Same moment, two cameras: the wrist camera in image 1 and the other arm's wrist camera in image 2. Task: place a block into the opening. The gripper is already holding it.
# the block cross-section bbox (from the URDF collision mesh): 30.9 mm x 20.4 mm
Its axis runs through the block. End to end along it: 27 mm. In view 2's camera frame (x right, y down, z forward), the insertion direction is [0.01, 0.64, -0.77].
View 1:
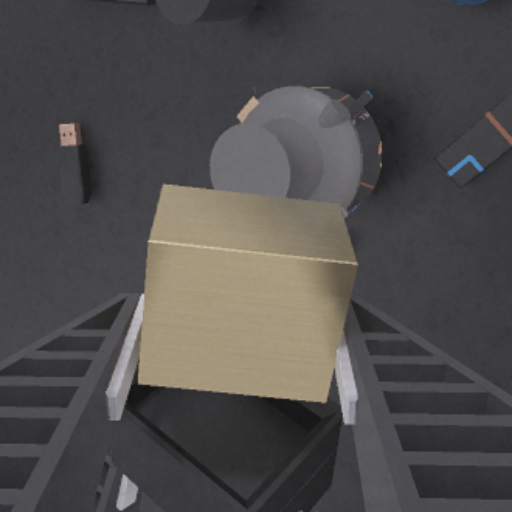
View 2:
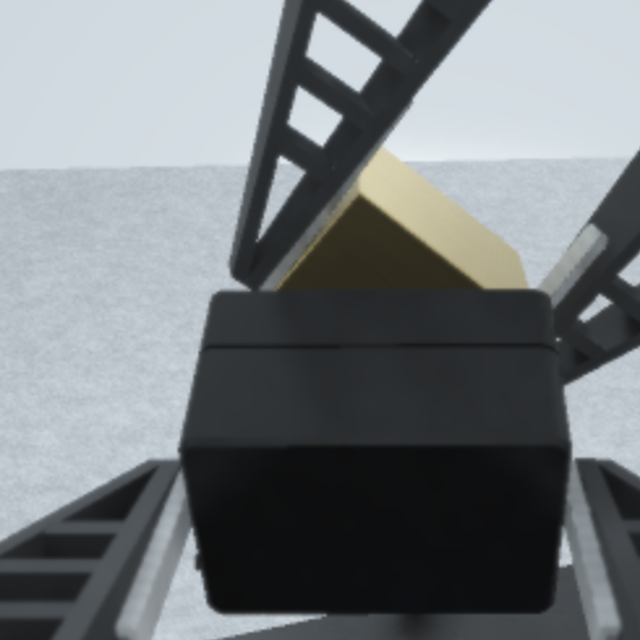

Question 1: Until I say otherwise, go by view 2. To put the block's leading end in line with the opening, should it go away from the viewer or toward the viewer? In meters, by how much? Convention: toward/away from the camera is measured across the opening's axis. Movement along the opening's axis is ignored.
toward, 0.0013 m
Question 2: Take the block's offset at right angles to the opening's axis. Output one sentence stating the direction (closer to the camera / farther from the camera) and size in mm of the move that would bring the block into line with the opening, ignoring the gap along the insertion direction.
Move it 1.3 mm closer to the camera.
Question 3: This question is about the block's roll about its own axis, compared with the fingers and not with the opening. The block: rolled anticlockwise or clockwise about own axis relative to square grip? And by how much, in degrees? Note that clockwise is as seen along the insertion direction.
anticlockwise, 2°
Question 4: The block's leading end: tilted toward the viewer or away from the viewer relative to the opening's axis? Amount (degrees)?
toward, 13°
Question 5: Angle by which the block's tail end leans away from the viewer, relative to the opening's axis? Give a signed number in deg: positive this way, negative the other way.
+13
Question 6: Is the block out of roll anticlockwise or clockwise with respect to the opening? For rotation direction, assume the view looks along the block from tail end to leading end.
anticlockwise
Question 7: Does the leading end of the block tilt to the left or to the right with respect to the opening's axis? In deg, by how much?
right, 2°
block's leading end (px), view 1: (232, 355)
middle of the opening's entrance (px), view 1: (219, 400)
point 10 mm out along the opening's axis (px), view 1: (218, 366)
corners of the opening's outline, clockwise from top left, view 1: (118, 389), (197, 326), (323, 412), (246, 494)
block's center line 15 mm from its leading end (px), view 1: (243, 283)
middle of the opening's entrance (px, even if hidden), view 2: (383, 381)
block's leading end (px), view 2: (402, 319)
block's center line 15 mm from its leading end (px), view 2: (399, 272)
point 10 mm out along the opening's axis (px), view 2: (384, 328)
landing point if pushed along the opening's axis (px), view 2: (401, 389)
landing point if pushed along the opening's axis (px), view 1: (232, 402)
